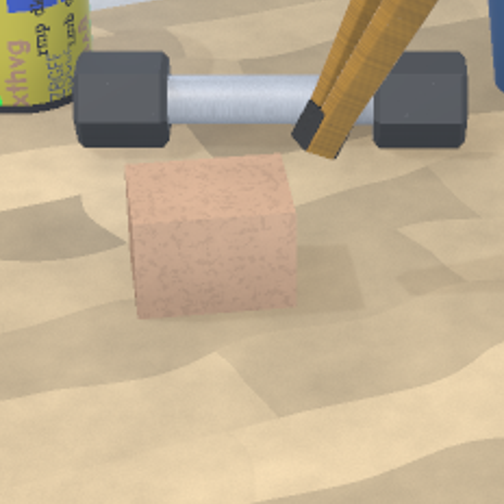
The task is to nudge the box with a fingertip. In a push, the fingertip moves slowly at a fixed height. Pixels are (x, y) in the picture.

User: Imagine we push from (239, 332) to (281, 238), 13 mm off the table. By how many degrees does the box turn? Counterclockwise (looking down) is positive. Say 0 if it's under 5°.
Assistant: 55

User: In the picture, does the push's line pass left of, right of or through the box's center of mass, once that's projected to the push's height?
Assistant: Right of it

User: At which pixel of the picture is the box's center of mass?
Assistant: (210, 235)

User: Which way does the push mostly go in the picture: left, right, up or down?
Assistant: up
